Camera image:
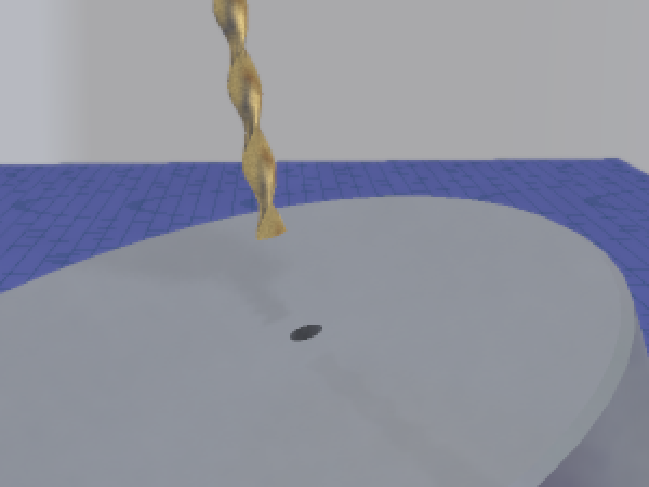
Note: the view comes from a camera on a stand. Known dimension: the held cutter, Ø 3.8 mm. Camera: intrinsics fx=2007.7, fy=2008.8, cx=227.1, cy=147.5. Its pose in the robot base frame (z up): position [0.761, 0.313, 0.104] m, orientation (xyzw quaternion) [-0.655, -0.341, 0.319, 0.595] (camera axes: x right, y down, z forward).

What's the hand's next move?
Tilt the held cutter's tail end 7° left and 4° farther from the camera, pivoting on its leading end. Move the held cutter 1 mm closer to the camera. Then slide it straight in.
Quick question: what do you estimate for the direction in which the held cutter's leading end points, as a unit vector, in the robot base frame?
[-0.14, 0.29, -0.95]
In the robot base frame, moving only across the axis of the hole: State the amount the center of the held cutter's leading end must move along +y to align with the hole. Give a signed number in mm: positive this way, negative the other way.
0
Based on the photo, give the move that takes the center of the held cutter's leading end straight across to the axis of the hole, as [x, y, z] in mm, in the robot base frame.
[0.8, -0.1, 0.0]
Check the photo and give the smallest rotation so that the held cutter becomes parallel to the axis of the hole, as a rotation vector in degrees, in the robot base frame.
[4, -7, -3]
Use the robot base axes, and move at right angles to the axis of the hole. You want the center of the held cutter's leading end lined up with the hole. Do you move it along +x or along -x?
+x
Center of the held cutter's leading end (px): (271, 234)
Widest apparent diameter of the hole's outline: 34 px
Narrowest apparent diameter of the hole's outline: 13 px
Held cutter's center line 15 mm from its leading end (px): (249, 115)
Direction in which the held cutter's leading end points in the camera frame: [0.17, 0.92, 0.36]
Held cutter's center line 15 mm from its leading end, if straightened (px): (232, 116)
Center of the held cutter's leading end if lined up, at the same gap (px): (274, 235)
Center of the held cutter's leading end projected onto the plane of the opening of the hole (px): (302, 330)
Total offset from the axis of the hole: 1 mm
